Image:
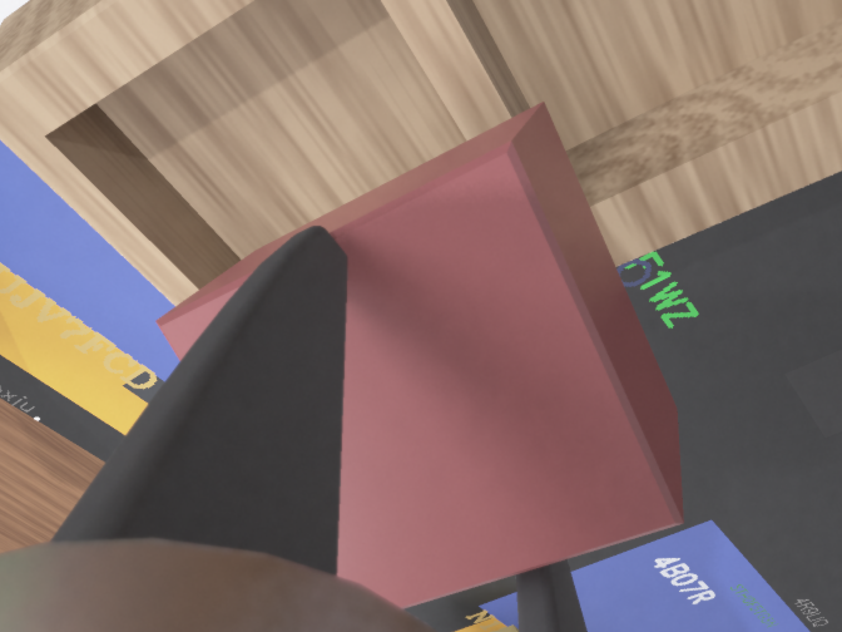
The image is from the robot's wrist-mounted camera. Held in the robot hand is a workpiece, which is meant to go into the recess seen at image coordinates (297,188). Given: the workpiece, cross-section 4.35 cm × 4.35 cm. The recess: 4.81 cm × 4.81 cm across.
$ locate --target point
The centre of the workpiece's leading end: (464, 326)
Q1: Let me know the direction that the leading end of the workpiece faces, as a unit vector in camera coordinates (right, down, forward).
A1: [0.22, -0.45, 0.87]
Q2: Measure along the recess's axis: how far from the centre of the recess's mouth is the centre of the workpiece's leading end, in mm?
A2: 18 mm
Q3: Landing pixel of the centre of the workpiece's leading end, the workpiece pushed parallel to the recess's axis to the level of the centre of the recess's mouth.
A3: (459, 243)
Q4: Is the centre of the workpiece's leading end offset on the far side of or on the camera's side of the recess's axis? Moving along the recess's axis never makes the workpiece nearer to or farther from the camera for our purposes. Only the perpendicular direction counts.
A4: far side
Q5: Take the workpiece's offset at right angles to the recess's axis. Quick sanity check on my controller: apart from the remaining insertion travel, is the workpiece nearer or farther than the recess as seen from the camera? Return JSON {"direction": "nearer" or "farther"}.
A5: {"direction": "farther"}
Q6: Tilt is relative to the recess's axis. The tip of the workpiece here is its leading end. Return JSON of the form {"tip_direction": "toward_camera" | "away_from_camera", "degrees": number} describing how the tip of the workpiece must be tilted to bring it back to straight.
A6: {"tip_direction": "toward_camera", "degrees": 23}
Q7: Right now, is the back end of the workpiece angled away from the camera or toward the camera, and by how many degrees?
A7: Toward the camera, 23 degrees
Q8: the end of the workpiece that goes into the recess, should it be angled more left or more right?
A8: left
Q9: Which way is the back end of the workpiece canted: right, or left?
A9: It's canted left.
